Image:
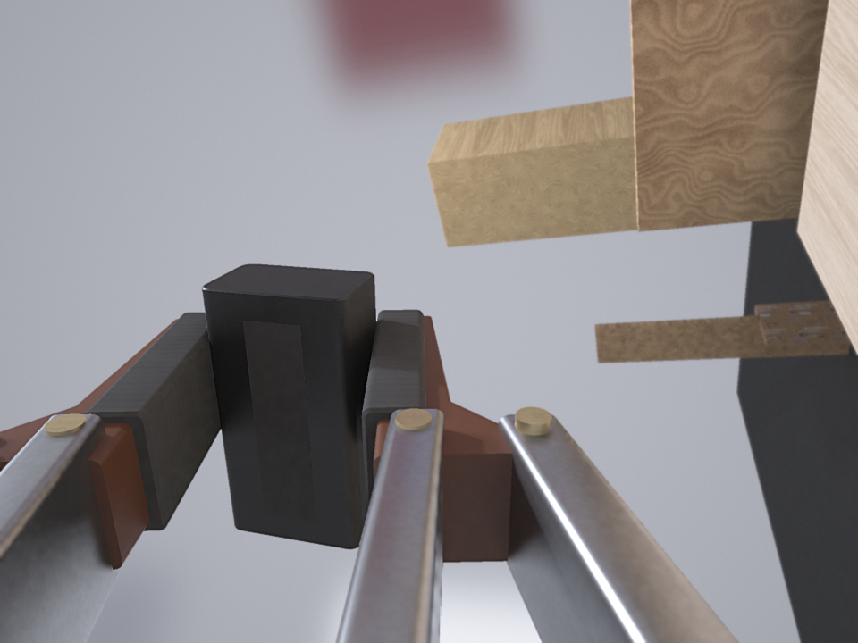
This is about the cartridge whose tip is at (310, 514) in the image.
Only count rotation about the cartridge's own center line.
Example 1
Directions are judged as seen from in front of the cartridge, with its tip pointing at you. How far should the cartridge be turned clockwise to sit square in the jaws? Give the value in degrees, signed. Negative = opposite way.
+15.5
